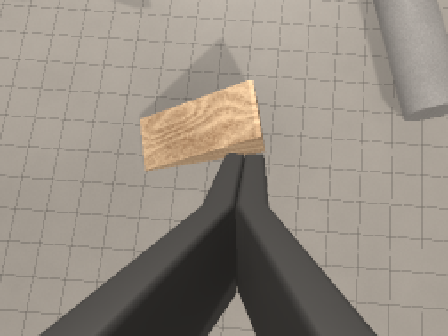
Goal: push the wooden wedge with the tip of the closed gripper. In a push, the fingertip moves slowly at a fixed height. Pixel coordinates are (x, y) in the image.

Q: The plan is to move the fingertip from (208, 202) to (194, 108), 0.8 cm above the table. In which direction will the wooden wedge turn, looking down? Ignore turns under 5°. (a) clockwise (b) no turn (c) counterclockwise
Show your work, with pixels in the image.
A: In the image, it goes mostly up.
The center of mass is at (216, 127).
The push's line passes left of the center of mass.
Pushing up, left of the center of mass, turns it clockwise.
Answer: a
